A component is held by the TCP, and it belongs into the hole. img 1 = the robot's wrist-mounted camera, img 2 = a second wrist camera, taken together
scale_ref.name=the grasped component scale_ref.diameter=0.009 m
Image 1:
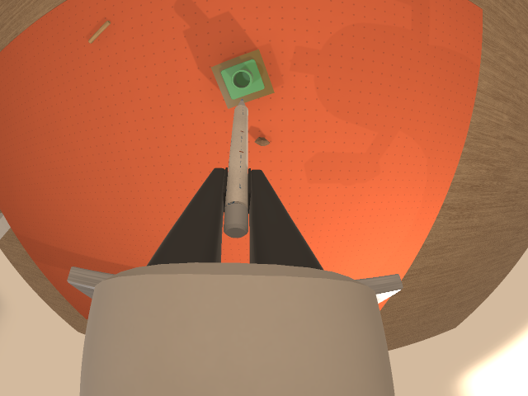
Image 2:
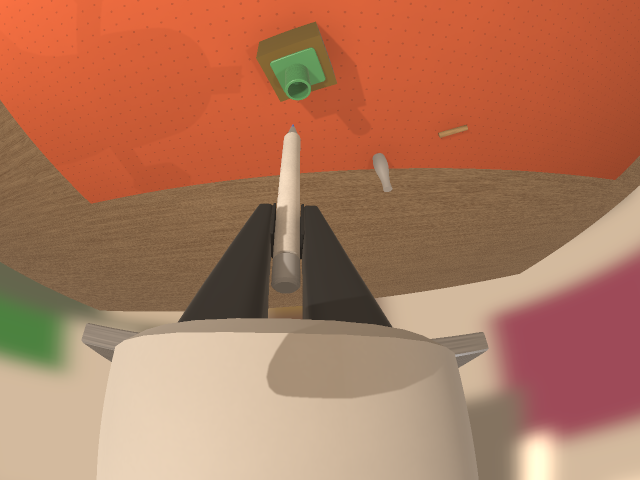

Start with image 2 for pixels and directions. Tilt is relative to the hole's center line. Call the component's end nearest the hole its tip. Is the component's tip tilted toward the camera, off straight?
No.
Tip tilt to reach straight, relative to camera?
15° toward the camera.
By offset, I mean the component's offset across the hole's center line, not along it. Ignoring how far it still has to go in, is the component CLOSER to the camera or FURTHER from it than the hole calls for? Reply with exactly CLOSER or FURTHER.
CLOSER
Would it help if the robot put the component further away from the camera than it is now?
Yes
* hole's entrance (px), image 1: (241, 79)
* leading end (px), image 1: (242, 99)
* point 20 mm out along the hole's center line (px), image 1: (239, 81)
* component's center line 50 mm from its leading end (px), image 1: (239, 136)
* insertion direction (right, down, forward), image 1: [0.00, -0.56, 0.83]
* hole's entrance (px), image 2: (298, 90)
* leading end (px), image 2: (293, 125)
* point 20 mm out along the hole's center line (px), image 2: (299, 104)
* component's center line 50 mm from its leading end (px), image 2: (290, 170)
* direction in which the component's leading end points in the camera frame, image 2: [-0.05, -0.75, 0.66]
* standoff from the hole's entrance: 56.3 mm
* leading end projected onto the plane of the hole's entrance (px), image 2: (290, 79)
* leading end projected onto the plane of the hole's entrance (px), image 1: (247, 90)
